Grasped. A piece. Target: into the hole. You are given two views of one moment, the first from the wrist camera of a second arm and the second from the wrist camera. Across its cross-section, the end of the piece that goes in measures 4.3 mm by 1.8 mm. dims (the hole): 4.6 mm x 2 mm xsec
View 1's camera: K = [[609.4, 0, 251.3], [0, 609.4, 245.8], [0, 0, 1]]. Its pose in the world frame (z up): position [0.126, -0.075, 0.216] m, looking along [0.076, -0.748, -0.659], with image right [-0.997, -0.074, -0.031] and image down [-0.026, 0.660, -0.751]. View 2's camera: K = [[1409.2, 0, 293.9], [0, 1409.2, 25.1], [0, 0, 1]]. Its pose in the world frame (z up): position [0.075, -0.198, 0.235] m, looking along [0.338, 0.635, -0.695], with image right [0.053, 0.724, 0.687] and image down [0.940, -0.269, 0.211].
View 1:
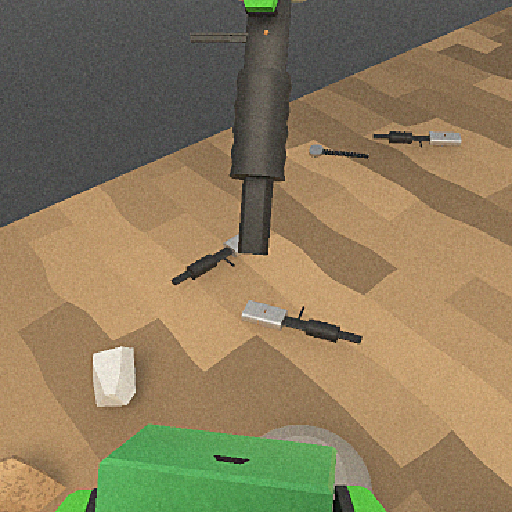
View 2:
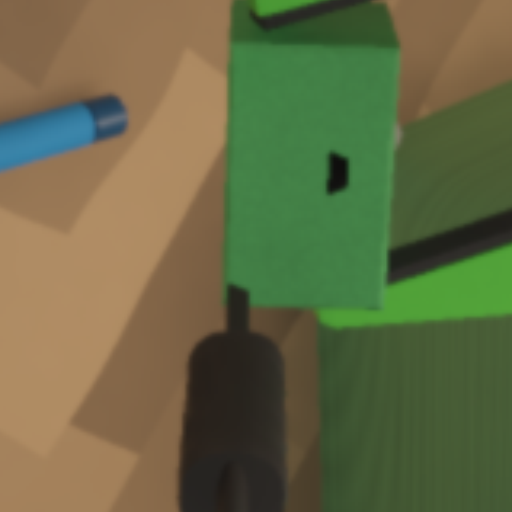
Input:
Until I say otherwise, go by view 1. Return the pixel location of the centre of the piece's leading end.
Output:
[251, 254]
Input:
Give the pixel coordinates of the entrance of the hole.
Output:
[230, 459]
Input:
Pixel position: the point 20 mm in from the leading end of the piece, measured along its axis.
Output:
[262, 109]
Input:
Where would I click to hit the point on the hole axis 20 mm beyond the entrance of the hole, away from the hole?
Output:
[242, 296]
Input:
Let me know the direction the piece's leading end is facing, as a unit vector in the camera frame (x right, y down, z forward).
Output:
[-0.07, 1.00, -0.01]
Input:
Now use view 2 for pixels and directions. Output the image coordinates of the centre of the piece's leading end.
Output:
[238, 306]
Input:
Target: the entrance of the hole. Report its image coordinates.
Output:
[338, 173]
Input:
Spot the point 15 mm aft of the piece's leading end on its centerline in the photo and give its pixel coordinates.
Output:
[234, 413]
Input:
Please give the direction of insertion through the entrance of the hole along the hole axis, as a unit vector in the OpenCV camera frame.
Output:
[-0.02, -0.30, 0.95]
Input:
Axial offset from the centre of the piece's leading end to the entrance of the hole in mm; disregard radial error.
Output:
25 mm
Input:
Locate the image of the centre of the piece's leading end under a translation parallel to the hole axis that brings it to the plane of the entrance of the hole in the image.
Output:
[241, 177]
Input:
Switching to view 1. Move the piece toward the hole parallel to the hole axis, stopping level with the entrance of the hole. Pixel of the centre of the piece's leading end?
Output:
[239, 437]
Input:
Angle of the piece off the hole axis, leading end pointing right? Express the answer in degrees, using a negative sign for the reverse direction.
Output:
0
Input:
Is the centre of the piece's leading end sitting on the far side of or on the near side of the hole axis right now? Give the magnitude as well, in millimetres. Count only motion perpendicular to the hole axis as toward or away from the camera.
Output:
9 mm to the far side
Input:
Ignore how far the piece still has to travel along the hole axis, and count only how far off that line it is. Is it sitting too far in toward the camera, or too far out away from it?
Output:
Too far out away from it
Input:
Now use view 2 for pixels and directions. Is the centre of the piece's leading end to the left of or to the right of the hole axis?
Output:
left
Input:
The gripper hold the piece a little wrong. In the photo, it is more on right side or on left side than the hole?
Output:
Left side
